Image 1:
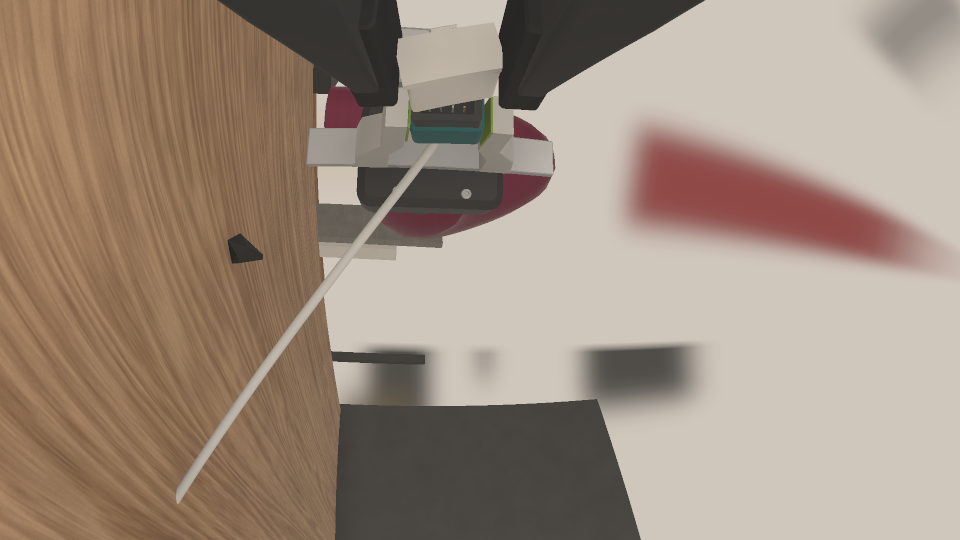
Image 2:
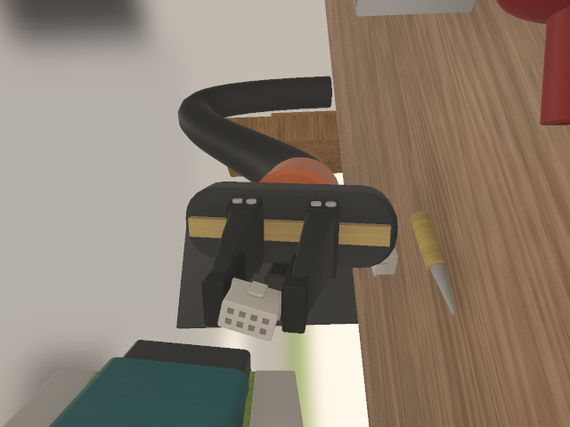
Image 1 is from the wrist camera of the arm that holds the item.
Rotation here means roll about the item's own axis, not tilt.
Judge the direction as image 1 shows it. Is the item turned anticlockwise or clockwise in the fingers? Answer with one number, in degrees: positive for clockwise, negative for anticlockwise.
-14
